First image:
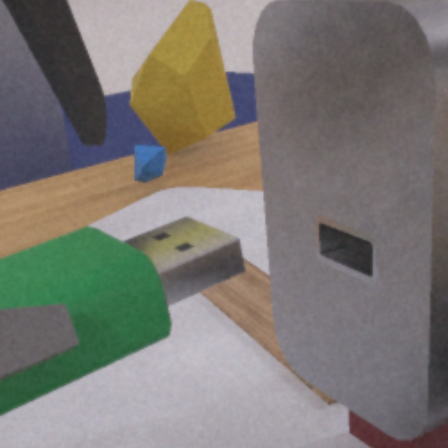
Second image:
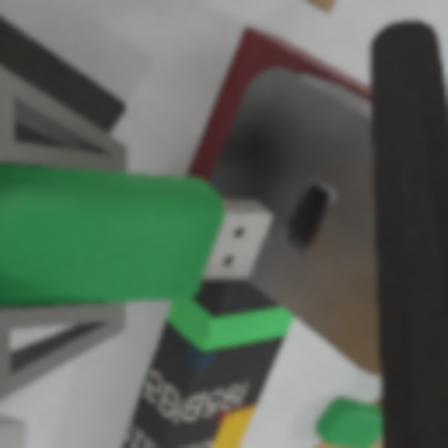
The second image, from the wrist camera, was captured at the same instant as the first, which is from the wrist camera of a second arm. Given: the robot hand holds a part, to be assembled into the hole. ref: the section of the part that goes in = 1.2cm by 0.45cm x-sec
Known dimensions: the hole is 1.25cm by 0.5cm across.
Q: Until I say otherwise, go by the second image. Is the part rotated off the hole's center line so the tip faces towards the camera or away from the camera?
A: Towards

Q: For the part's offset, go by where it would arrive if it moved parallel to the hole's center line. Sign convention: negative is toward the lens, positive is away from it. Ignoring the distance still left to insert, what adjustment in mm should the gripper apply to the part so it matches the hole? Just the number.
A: 4.7

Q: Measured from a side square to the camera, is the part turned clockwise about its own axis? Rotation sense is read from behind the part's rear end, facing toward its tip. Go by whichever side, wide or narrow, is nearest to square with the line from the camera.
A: Yes

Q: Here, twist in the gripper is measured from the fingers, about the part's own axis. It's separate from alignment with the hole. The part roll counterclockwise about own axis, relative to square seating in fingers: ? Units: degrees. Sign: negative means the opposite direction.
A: -29.8
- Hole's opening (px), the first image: [345, 249]
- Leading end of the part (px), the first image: [216, 242]
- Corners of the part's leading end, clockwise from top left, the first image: [187, 215], [240, 237], [247, 272], [194, 247]
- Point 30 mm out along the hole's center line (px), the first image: [148, 304]
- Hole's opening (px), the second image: [308, 217]
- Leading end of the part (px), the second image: [252, 240]
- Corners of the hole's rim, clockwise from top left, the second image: [312, 181], [331, 194], [304, 253], [285, 240]
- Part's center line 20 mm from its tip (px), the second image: [151, 238]
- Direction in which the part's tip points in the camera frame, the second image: [0.73, -0.01, 0.68]
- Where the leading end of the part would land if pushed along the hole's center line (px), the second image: [327, 242]
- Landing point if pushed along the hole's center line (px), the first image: [351, 208]
